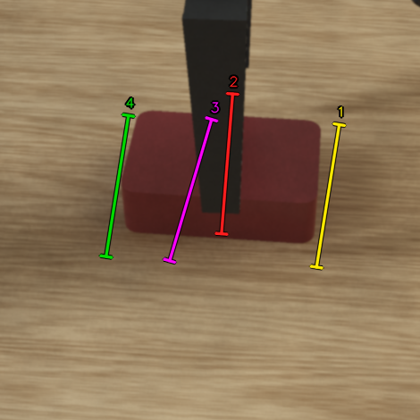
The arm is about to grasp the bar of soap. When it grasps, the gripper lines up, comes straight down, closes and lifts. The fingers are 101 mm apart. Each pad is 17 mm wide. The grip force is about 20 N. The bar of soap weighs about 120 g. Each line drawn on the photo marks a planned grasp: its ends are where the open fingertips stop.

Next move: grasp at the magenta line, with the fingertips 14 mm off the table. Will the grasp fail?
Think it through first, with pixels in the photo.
Open fingertips: (169, 260) and (211, 119)
Way in: clear.
The fingers overlap it by 13 mm from their tips.
Width at the pads: 61 mm
Once gripped, the pads press on it about 5° from head-on.
Weight: about 120 g
Center of mass: (223, 175), 14 mm horizontally from the middle of where it's gripped
The pads can hold that.
Answer: No.
